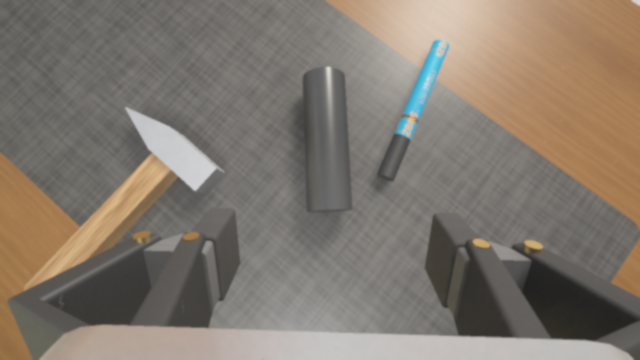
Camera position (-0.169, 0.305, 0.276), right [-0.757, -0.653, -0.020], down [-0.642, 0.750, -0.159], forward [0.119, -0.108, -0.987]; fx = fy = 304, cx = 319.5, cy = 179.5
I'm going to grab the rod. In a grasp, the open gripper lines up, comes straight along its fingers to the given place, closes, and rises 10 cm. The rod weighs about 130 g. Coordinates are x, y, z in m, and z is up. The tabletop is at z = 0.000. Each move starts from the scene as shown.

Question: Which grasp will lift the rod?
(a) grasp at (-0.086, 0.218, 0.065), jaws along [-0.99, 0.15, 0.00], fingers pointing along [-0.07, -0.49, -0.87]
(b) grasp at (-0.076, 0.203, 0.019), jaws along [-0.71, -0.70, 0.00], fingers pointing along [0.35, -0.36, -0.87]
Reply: (b)

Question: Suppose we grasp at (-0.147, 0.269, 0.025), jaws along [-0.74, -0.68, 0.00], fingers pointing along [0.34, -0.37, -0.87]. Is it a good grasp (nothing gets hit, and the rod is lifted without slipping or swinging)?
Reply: Yes

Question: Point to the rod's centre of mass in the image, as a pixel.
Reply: (326, 142)

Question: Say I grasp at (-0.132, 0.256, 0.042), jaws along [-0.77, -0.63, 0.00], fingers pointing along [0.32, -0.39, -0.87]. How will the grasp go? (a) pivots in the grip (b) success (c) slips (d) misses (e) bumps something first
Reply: c

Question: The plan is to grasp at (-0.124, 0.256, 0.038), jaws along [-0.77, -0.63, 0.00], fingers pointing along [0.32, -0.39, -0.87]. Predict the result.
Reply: It slips out of the fingers as they lift.

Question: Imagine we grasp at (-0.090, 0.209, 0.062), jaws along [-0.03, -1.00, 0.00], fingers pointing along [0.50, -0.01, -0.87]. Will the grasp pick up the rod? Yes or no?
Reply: No
